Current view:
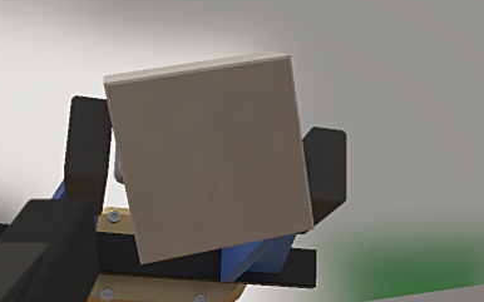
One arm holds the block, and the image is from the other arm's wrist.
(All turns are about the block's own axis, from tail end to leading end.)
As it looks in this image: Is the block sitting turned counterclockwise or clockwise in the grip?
counterclockwise
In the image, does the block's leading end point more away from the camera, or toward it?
toward
